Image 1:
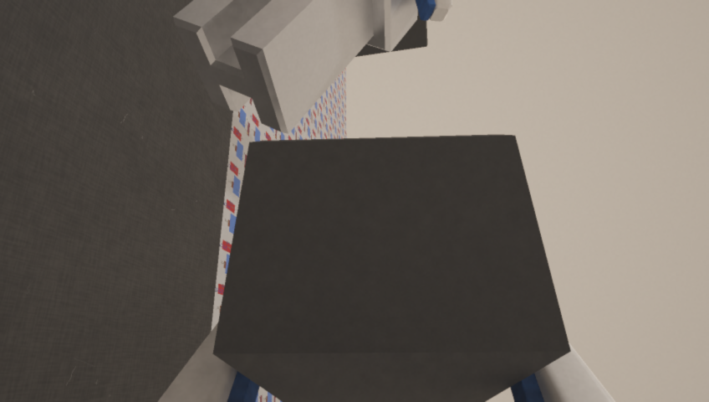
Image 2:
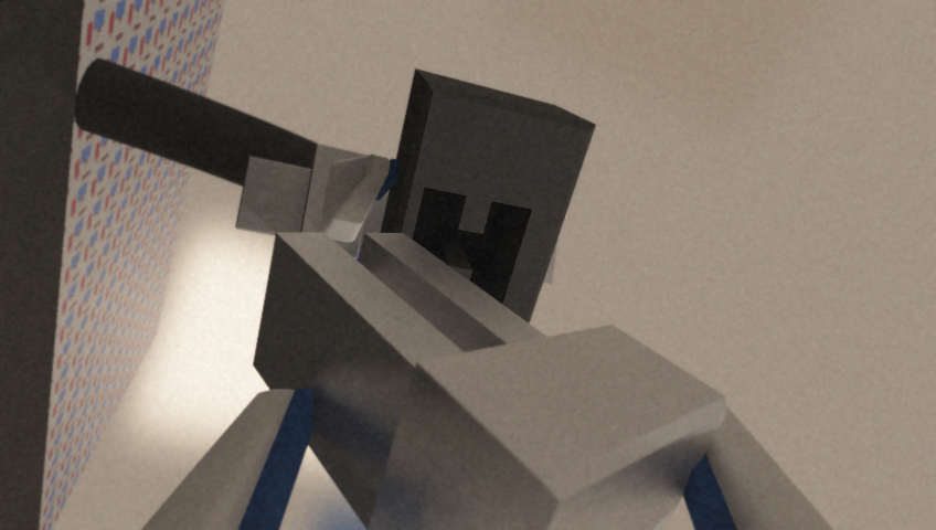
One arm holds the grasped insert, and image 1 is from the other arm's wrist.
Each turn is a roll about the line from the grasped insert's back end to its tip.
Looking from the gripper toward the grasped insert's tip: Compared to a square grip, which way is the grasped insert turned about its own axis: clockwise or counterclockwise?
clockwise
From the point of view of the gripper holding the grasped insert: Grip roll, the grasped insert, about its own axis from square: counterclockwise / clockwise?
clockwise
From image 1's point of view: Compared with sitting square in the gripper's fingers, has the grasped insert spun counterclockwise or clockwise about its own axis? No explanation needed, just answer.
counterclockwise
